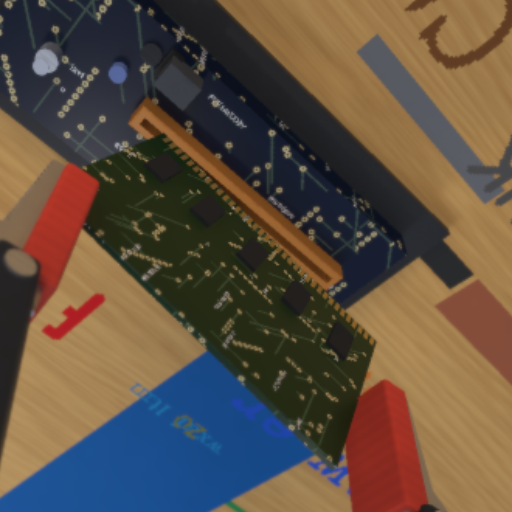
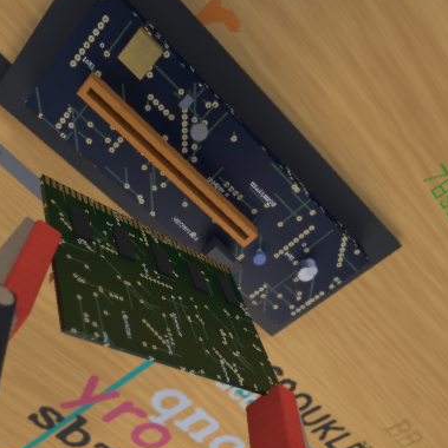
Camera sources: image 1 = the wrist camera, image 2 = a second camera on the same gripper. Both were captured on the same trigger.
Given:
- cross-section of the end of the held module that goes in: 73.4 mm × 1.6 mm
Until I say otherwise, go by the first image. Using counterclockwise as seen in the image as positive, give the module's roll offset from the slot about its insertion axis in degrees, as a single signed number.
4.4
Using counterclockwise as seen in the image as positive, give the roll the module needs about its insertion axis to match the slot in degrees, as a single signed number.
-4.4
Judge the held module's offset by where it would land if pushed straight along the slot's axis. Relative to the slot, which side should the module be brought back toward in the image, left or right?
Left
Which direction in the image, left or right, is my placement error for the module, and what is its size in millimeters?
Right, 7 mm
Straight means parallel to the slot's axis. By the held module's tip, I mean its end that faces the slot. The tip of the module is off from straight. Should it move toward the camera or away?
toward
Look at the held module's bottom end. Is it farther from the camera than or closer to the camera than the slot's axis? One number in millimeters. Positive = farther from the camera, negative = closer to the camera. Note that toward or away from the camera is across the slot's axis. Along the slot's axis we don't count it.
-7
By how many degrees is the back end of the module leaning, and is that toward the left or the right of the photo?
15.5°, toward the left.
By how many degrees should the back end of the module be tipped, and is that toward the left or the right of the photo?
15.5°, toward the right.
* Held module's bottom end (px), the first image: (269, 239)
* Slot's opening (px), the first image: (242, 206)
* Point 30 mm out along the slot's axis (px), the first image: (238, 265)
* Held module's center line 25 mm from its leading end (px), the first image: (239, 273)
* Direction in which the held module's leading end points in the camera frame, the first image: [0.36, -0.41, 0.84]
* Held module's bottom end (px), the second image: (146, 228)
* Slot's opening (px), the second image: (173, 170)
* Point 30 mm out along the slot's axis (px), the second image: (170, 208)
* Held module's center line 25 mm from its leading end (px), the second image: (164, 286)
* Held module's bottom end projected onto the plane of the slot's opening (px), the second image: (151, 190)
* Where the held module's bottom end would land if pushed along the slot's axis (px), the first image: (269, 184)
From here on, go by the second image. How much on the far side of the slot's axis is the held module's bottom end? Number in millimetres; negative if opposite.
8
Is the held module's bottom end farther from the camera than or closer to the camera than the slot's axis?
Farther
